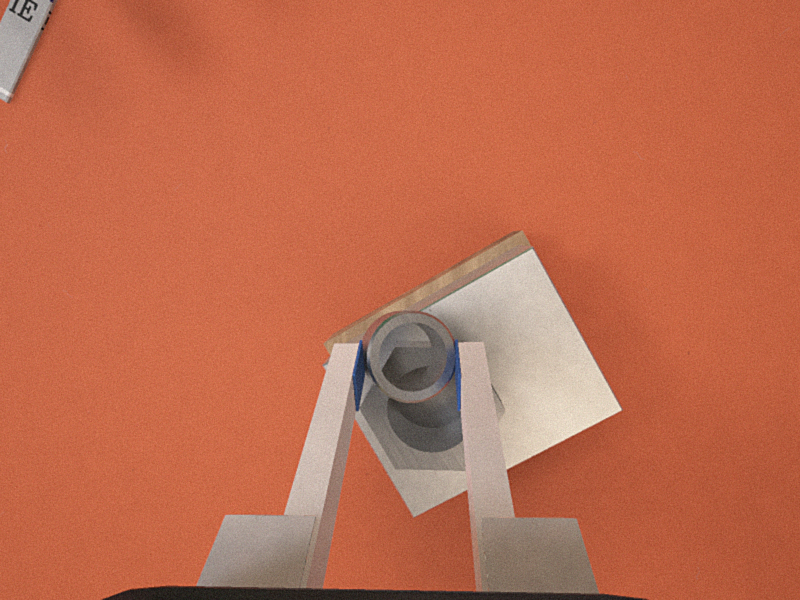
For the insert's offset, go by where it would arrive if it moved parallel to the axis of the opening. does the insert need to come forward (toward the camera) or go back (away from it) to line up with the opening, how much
back, 19.2 mm
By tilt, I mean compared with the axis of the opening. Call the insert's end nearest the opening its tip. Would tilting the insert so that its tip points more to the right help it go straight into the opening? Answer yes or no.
yes
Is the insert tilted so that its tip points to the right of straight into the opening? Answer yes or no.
no
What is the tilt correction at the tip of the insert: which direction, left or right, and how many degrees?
Right, 13°
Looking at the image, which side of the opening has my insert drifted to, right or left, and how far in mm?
Left, 11.3 mm
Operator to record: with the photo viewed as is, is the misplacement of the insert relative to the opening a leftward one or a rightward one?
Leftward
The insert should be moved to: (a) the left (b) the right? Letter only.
b
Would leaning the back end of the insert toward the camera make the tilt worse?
Yes
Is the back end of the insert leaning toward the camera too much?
Yes
